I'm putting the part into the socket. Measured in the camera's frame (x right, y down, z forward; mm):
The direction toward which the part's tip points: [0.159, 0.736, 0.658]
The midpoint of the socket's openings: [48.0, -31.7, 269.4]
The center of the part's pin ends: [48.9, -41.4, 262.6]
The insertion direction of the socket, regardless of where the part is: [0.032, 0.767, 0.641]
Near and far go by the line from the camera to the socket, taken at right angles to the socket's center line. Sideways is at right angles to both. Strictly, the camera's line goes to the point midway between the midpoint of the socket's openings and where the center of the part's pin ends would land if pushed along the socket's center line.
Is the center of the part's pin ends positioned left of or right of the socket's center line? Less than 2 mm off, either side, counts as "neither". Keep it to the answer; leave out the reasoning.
neither
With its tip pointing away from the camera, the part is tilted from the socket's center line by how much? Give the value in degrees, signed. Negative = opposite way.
3
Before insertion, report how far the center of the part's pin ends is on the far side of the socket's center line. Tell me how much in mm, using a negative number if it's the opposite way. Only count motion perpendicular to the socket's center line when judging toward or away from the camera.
1.3
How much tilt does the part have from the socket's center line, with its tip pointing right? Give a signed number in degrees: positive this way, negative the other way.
7
